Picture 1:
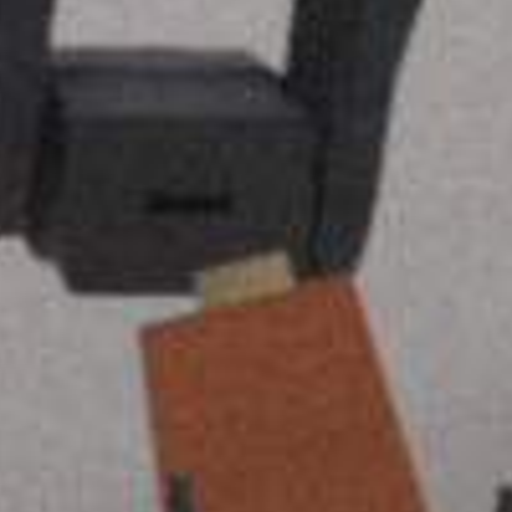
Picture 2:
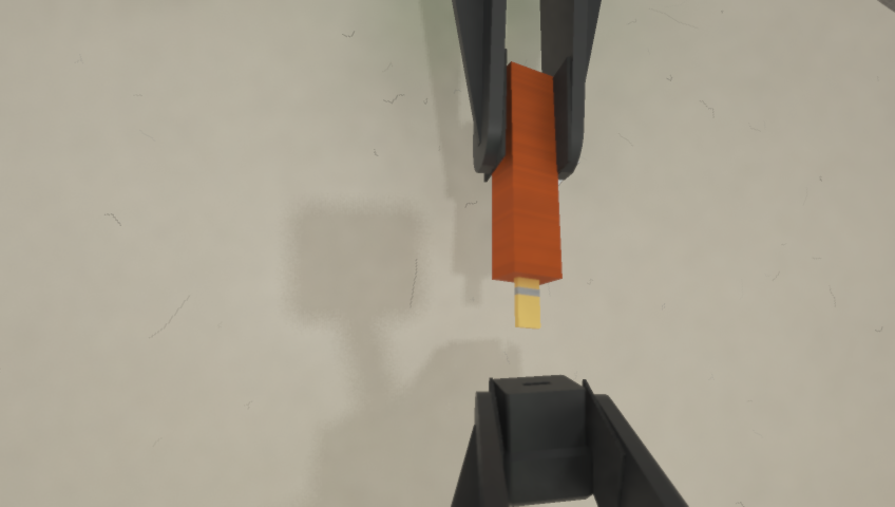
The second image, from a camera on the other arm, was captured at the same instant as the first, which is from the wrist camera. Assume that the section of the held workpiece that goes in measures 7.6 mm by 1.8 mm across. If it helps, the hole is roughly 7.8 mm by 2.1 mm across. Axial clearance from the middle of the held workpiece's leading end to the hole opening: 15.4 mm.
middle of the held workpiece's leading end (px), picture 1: (241, 272)
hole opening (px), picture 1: (188, 205)
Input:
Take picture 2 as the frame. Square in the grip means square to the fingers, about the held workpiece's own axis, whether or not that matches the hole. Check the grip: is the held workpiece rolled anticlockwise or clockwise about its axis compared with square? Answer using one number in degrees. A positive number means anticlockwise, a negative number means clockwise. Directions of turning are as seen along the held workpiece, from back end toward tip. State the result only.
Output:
18.0
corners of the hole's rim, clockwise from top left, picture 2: (522, 383), (548, 381), (551, 383), (524, 385)
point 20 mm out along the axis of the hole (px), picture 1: (235, 263)
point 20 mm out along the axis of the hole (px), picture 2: (534, 312)
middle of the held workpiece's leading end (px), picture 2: (527, 327)
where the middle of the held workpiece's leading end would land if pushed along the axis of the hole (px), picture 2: (529, 382)
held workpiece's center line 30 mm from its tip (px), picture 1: (290, 487)
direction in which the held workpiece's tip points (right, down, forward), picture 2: [-0.02, 0.96, -0.27]
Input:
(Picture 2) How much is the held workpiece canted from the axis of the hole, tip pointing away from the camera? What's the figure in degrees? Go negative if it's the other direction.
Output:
-15.3
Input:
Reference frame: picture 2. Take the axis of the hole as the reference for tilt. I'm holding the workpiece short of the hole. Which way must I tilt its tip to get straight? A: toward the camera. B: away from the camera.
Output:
B
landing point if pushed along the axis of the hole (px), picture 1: (205, 227)
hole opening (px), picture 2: (536, 383)
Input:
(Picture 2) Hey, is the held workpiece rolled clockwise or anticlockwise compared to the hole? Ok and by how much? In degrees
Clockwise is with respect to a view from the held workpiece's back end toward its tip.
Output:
anticlockwise, 18.0°
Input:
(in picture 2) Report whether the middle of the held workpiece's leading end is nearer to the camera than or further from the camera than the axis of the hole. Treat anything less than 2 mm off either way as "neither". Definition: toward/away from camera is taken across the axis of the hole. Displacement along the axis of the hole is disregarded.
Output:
neither
